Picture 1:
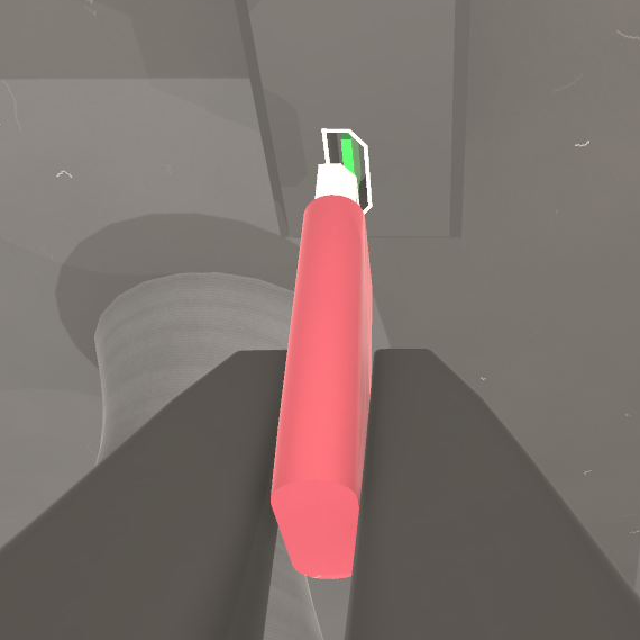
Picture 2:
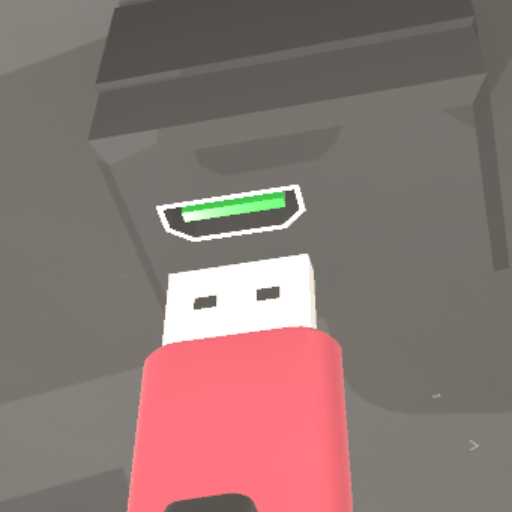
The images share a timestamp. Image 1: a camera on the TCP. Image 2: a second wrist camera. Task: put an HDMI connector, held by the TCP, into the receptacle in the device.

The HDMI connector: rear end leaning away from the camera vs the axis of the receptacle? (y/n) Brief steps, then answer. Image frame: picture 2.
Tip at (243,276)
20 mm back along its center line: (239,470)
If it were straight, that would be at (236,464)
The difference has a component of 6.8 px away from the camera
At about 6.77 px/mm, that's 6.8 / 6.77 = 1.0 mm
Its rear end leans asin(1.0 / 20) = 3° that way, so its tip points towards the camera
=> yes
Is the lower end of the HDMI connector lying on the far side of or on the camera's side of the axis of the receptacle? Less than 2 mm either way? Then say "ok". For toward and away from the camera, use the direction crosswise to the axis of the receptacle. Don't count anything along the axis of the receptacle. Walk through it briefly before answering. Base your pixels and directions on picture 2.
Picture 2: tip at (243,276), receptacle at (233,215)
Picture 1: tip at (342,207), receptacle at (348,177)
Let g be the gap along the axis, d the offset away from picture 2's camera, and s the offset to the right in picture 2
s ≈ 1.3 mm
In picture 2 it looks 5.9 mm out along the axis: 0.71 g + 0.71 d - 0.01 s = 5.9
In picture 1 it looks -0.2 mm across the axis (right is positive): 1.0 d + 0.07 s = -0.2
Solving: g = 8.6 mm, d = -0.3 mm
=> ok
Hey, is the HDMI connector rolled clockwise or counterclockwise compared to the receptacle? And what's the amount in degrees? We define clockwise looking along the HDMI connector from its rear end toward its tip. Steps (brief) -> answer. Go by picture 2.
Across its tip, its midline runs from (176,286) to (312,266)
Matched to the receptacle, that would run from (175,285) to (312,267)
So it's rolled about 1° counterclockwise
=> counterclockwise, 1°
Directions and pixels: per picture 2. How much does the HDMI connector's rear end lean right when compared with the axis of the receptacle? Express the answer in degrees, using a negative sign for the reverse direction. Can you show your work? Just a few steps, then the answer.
Tip at (243,276)
20 mm back along its center line: (239,470)
If it were straight, that would be at (236,464)
The difference has a component of 2.6 px right
At about 12.14 px/mm, that's 2.6 / 12.14 = 0.2 mm
Its rear end leans asin(0.2 / 20) = 1° that way, so its tip points left
=> 1
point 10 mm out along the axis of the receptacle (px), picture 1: (342,221)
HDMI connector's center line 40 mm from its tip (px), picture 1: (326,477)
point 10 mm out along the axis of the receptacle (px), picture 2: (229,288)
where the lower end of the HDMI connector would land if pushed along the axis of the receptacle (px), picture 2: (245,213)
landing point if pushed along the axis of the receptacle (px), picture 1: (348,168)
